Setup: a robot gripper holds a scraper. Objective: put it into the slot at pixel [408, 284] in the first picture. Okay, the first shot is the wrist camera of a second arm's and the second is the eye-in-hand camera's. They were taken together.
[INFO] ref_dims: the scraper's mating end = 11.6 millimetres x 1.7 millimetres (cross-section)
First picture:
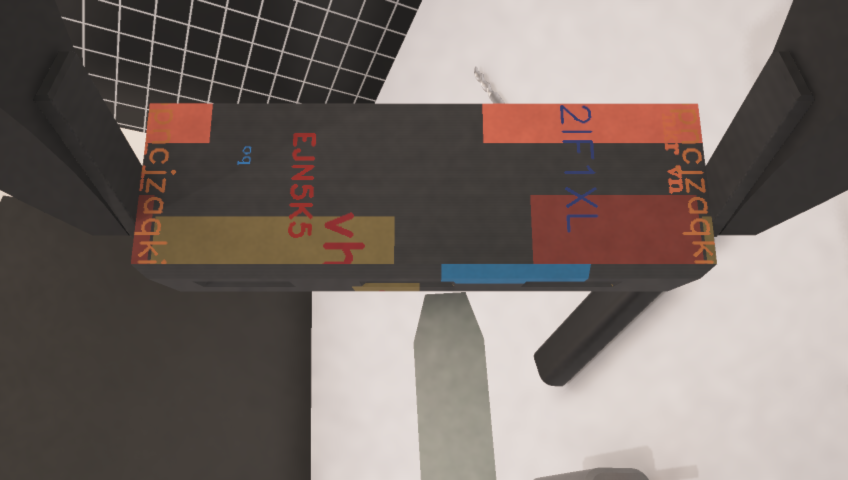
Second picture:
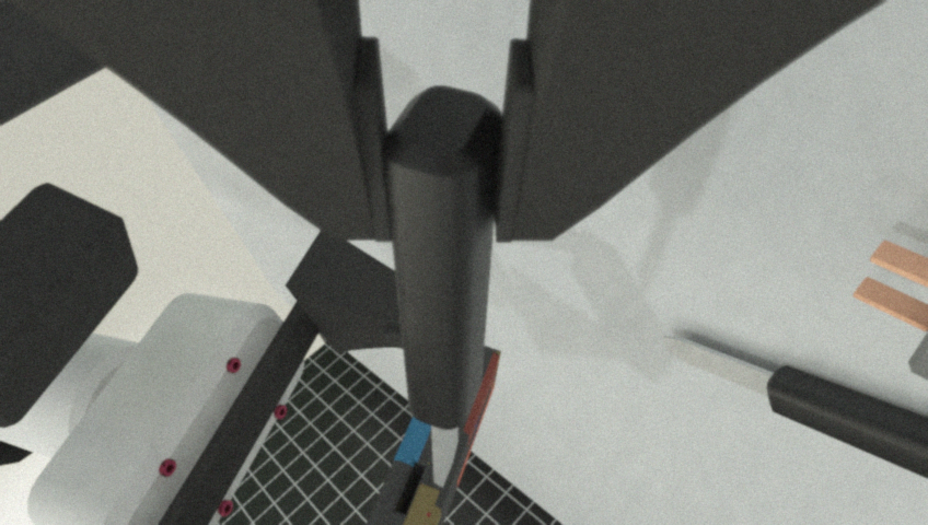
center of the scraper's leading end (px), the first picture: x=445, y=293
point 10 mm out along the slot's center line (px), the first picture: x=407, y=348
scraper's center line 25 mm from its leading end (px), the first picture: x=456, y=450
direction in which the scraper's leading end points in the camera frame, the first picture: [-0.06, -0.96, 0.28]
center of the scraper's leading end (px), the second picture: x=446, y=474
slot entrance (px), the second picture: x=410, y=486
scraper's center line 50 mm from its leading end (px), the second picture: x=445, y=375
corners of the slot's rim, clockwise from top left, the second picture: x=414, y=460, x=426, y=465, x=405, y=514, x=394, y=509
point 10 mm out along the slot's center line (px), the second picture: x=409, y=474
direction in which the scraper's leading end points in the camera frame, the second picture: [-0.02, 0.63, 0.77]
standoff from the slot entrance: 0 mm
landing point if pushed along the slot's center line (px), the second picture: x=446, y=474
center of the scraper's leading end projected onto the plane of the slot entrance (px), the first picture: x=445, y=291

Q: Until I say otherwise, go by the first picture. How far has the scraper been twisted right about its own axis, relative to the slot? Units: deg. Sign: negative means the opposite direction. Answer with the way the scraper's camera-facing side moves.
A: 0

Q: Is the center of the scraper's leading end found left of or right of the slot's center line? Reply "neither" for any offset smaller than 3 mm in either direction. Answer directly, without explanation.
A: right

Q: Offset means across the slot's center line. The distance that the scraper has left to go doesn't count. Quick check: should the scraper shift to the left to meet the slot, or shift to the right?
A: It should shift to the left.

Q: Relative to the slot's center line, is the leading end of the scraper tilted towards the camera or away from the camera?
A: away

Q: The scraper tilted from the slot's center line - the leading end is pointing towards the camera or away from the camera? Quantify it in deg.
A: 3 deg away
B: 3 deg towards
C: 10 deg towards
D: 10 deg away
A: A

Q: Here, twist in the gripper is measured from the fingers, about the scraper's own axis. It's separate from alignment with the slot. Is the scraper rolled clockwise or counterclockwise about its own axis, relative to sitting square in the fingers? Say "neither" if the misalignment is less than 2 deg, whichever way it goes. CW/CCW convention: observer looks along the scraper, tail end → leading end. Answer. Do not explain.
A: clockwise

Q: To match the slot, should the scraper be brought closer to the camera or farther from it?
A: Closer

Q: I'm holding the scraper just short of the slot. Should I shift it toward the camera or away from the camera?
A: I should shift it toward the camera.

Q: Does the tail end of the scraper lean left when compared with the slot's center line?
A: no

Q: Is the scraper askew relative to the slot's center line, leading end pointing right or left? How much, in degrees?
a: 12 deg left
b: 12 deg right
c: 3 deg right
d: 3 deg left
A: d

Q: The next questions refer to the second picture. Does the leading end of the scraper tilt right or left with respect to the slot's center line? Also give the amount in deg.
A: right, 1 deg

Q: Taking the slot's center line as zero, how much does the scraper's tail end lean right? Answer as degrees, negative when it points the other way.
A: -1

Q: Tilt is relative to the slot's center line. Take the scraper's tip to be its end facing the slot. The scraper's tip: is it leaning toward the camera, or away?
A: toward

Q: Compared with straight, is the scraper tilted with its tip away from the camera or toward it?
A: It's tilted with its tip toward the camera.
